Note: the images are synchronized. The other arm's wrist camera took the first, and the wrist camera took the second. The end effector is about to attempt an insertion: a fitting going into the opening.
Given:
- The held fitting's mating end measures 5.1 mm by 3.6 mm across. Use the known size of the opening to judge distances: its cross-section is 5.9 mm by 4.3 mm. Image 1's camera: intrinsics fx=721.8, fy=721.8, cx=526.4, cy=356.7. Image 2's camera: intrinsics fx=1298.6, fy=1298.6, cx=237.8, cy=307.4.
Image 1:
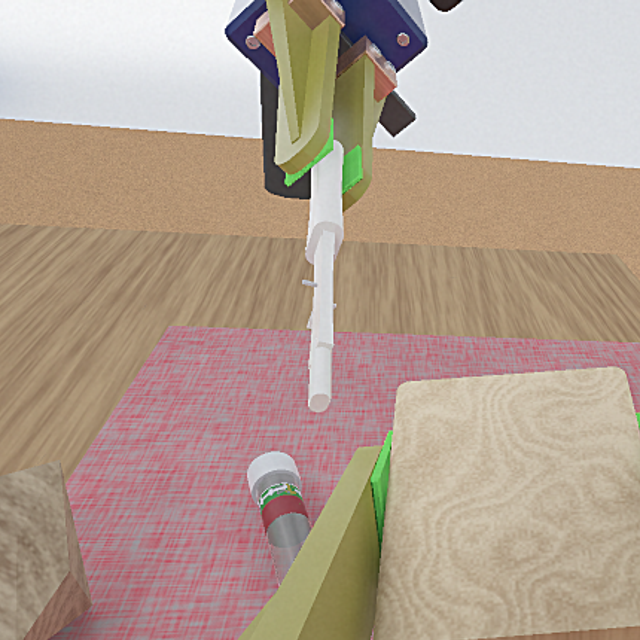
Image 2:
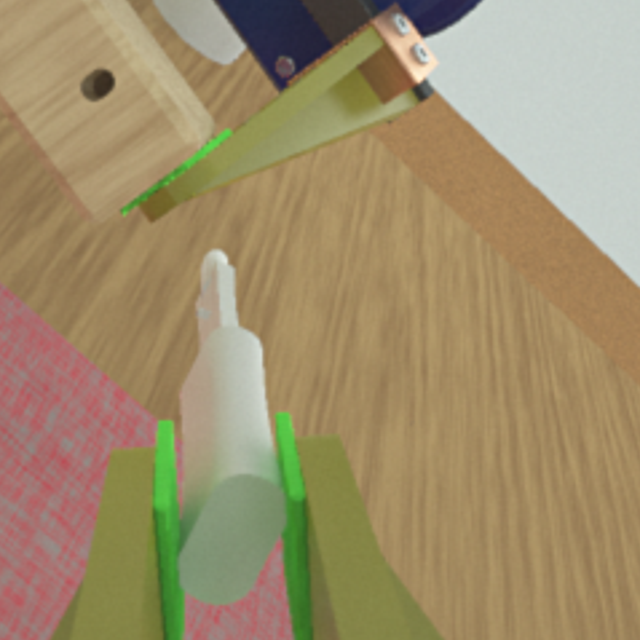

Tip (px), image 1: (319, 402)
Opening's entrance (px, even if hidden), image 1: (501, 399)
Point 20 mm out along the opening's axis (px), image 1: (497, 327)
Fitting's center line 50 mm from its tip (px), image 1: (324, 252)
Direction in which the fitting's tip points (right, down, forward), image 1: [0.19, 0.66, -0.73]
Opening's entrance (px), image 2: (97, 84)
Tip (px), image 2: (213, 264)
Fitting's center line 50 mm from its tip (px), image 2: (220, 366)
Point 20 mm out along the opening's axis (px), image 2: (77, 87)
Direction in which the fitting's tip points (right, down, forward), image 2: [-0.03, -0.28, 0.96]
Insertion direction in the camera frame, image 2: [0.04, -0.19, 0.98]
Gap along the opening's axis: 4 mm
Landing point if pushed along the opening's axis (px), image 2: (215, 261)
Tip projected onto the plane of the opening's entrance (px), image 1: (316, 419)

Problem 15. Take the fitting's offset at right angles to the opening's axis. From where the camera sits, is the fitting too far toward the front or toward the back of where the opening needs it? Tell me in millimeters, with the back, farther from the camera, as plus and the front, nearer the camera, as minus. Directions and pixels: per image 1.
+8 mm

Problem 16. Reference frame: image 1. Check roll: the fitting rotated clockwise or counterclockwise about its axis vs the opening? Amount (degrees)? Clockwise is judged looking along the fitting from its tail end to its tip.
Counterclockwise, 28.1 degrees

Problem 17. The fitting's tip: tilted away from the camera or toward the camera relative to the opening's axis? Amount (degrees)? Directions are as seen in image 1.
Toward, 1.1 degrees

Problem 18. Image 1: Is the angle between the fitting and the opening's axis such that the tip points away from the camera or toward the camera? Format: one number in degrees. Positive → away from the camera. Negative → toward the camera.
-1.1

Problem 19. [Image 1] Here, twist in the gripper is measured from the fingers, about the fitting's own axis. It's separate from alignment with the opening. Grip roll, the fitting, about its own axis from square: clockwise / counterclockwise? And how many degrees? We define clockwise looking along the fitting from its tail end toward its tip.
Clockwise, 29.2 degrees

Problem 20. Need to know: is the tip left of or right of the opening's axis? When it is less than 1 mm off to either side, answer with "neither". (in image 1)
Left
